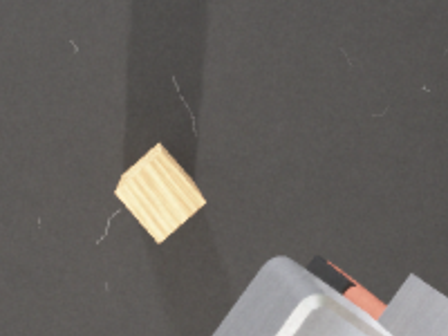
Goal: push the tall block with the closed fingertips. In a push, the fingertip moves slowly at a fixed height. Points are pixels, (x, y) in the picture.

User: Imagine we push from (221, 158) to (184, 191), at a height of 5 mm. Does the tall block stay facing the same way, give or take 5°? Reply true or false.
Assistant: false
